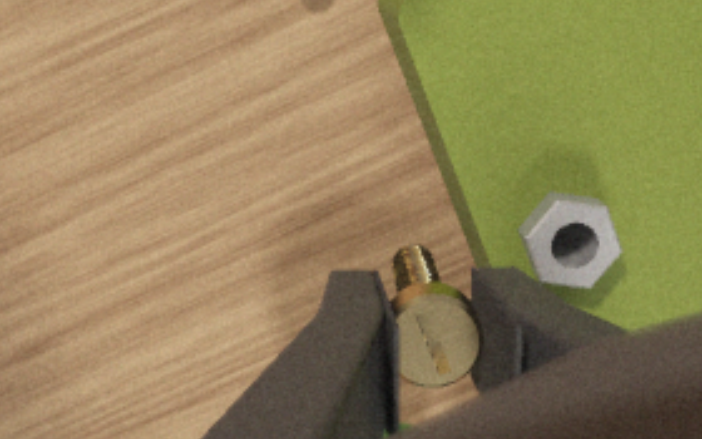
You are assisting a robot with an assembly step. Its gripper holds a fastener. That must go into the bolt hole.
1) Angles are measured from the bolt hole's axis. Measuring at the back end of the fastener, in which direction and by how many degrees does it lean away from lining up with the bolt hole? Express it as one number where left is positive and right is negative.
+2°
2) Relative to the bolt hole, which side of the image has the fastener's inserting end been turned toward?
Right
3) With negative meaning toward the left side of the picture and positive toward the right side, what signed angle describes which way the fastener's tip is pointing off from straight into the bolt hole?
+2°
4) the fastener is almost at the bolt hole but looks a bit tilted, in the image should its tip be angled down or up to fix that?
its tip should be angled down.
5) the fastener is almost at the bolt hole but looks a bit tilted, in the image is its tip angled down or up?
its tip is angled up.
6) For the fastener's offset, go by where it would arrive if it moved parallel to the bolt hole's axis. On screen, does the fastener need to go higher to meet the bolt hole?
Yes
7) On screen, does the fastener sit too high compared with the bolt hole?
No
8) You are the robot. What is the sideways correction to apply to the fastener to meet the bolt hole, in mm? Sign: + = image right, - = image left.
+23 mm
